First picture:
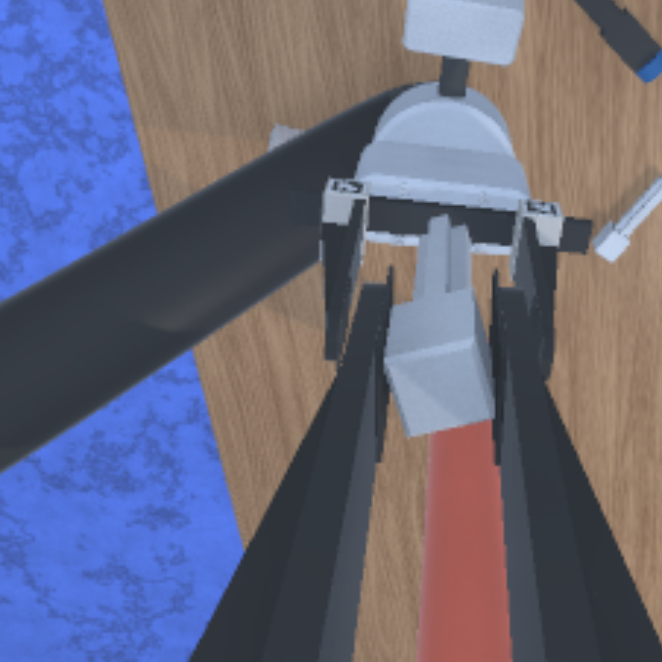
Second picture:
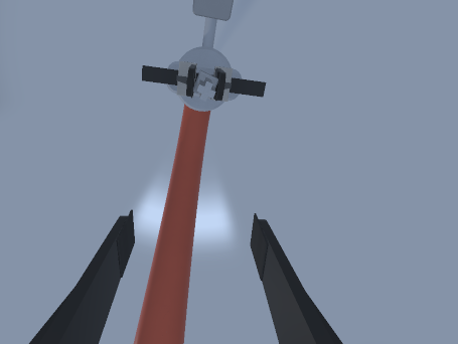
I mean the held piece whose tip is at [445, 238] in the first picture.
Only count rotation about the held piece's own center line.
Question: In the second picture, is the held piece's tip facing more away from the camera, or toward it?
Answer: toward
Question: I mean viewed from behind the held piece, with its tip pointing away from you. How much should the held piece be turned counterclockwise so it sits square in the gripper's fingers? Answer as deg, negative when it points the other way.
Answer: -16.4
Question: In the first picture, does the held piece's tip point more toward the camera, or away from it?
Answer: away
